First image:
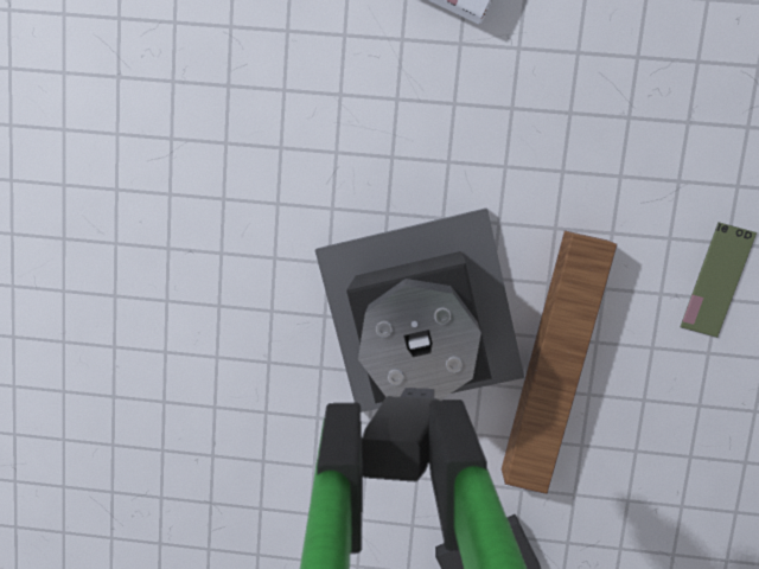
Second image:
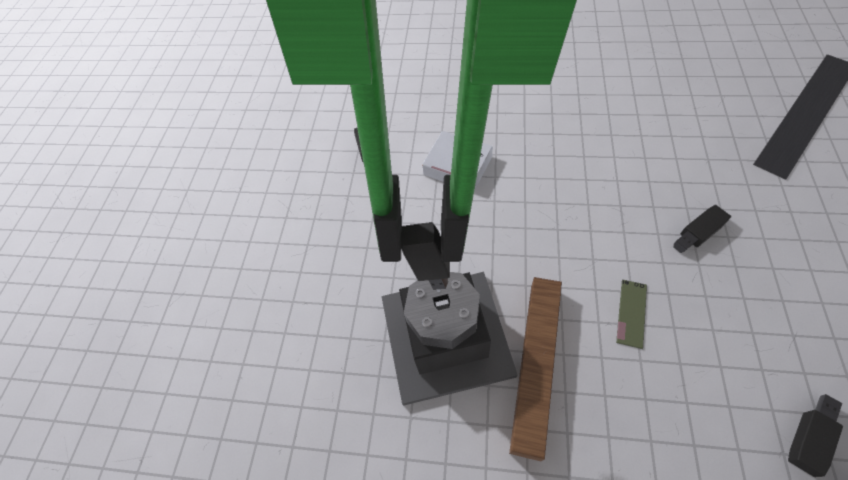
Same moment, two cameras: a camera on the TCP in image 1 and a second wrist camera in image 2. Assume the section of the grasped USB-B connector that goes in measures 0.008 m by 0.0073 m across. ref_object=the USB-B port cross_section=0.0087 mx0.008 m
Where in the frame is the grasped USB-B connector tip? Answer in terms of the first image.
[420, 400]

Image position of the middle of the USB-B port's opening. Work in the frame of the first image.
[419, 343]

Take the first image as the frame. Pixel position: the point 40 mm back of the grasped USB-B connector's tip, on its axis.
[391, 457]

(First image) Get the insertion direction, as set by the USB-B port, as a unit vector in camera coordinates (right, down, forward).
[0.07, -0.17, 0.98]

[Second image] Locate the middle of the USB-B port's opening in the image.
[441, 302]

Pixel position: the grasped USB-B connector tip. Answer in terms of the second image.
[439, 282]

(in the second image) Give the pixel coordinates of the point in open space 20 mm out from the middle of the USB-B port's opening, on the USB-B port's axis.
[439, 286]

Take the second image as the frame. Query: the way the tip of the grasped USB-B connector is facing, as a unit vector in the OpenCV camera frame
[0.23, 0.51, 0.83]

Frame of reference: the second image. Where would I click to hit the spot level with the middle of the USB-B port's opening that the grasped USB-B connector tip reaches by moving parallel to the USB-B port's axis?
[443, 312]

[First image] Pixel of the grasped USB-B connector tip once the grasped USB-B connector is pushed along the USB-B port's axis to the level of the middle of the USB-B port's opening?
[421, 361]

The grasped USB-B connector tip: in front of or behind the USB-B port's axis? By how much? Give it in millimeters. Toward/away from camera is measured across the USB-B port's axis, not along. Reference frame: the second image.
in front, 6 mm

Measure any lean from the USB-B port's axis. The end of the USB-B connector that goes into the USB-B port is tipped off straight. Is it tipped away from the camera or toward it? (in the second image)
toward

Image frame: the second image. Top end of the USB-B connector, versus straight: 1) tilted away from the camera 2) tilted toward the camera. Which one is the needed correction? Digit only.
2

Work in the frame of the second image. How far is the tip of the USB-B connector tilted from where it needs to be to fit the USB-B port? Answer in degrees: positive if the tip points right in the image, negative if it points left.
+8°

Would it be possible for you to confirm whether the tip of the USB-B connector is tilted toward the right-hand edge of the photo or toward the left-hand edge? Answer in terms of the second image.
It is tilted toward the right-hand edge.

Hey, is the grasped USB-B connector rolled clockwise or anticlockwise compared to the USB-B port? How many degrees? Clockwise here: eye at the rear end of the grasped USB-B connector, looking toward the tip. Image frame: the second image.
clockwise, 13°

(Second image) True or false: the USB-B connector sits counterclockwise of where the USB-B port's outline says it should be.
False.
